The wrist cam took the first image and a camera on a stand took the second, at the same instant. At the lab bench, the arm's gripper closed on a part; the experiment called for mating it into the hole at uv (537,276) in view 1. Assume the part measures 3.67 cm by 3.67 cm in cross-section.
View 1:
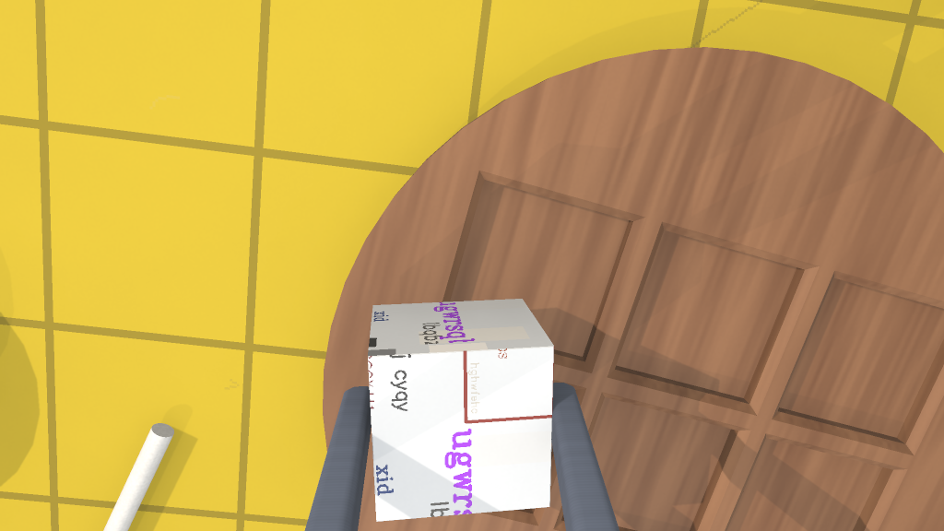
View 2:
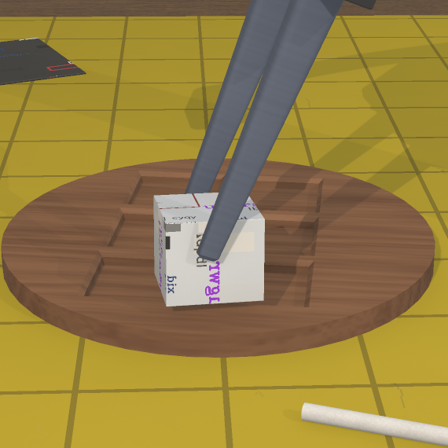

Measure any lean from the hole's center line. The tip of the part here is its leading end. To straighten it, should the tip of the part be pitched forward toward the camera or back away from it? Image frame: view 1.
The tip should be pitched back away from the camera.
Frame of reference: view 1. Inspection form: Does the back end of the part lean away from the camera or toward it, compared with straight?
The back end leans 2.0° away from the camera.
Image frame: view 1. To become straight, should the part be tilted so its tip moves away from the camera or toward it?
It should be tilted so its tip moves away from the camera.
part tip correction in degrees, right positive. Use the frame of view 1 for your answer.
4.9
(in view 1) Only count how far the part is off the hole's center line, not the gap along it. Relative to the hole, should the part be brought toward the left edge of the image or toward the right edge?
It should be brought toward the right edge.
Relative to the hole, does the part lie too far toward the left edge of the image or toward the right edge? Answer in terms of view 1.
It lies too far toward the left edge.
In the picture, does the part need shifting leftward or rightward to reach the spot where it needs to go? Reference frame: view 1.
It needs shifting rightward.
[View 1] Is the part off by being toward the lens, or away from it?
Away from the lens, 19 mm.
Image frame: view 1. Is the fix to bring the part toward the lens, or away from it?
Toward the lens, 19 mm.
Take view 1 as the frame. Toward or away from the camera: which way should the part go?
Toward the camera
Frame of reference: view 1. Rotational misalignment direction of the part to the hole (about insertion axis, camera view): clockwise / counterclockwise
counterclockwise
